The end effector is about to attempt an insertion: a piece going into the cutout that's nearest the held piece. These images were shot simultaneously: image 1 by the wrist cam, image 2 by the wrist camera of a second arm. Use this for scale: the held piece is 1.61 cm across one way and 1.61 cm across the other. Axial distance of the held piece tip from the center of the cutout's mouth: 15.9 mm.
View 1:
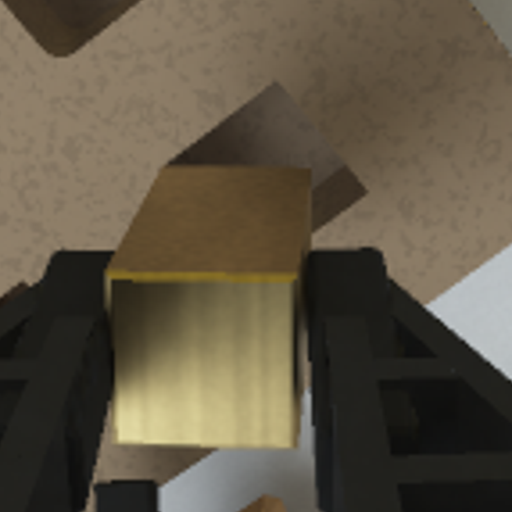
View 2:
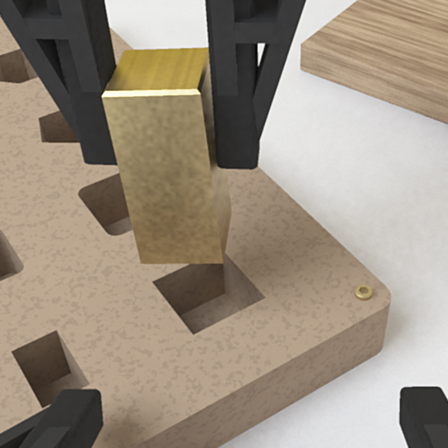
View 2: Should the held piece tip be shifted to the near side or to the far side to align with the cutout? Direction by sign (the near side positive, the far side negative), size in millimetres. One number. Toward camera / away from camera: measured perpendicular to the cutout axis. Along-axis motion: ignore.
0
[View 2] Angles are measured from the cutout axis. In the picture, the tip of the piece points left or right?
right
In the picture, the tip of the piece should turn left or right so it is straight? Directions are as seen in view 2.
left
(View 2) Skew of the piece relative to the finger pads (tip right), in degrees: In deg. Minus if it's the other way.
3.3
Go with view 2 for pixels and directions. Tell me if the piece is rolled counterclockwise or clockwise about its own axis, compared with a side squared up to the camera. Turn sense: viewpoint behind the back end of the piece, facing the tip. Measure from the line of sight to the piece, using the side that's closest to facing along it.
Clockwise
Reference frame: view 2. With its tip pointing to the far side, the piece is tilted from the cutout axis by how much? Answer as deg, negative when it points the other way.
-5.2
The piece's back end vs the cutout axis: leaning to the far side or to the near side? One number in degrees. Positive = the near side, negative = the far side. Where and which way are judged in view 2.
-5.2
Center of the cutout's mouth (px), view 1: (264, 181)
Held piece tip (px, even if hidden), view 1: (237, 236)
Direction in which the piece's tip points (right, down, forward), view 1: [0.08, -0.16, 0.98]
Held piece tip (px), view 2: (188, 239)
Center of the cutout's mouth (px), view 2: (208, 289)
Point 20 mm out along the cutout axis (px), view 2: (201, 222)
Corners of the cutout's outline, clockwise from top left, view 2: (151, 281), (221, 248), (265, 297), (193, 335)
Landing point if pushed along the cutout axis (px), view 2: (194, 292)
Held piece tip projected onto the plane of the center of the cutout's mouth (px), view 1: (240, 188)
